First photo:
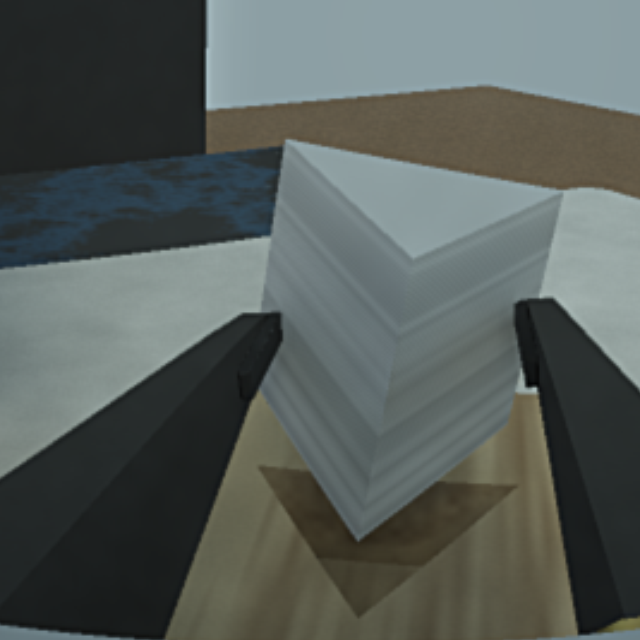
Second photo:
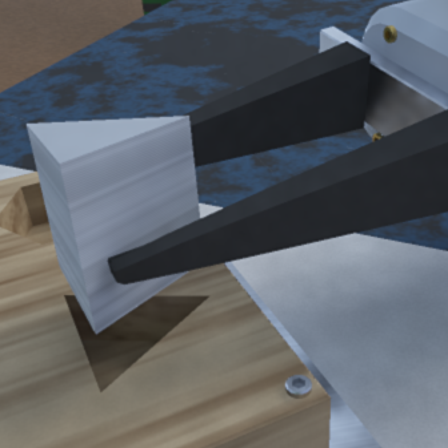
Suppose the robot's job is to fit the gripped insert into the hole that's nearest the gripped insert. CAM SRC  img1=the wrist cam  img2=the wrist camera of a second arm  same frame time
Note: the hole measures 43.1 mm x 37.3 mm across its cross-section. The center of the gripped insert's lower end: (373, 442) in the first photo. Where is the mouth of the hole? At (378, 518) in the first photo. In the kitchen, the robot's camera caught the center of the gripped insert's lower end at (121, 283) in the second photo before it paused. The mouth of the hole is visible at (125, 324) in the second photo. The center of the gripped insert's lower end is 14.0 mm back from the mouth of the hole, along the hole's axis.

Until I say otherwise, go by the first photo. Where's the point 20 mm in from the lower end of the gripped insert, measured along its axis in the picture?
(396, 323)

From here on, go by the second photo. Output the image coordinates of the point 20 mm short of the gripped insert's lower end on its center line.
(108, 211)

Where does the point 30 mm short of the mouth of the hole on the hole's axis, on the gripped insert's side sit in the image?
(104, 231)

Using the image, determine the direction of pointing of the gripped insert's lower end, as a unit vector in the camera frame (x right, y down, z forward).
[0.06, 0.89, 0.45]

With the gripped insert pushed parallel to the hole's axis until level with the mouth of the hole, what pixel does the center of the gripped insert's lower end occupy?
(130, 324)

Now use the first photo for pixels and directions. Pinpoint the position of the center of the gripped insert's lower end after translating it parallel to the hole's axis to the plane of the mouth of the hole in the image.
(371, 521)

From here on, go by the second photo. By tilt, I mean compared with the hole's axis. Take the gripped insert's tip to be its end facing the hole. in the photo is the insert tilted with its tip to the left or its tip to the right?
left

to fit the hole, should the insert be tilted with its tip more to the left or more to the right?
right

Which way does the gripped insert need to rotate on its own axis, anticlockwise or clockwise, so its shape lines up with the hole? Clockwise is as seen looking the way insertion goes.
clockwise

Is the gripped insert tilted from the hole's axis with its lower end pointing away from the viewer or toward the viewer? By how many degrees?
9° toward

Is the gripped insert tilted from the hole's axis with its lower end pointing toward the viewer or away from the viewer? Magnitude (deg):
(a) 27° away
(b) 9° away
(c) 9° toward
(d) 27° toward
c

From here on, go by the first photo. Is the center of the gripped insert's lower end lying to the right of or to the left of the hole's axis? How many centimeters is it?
0.11 cm left

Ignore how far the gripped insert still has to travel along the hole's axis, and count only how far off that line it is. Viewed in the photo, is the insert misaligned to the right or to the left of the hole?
Left
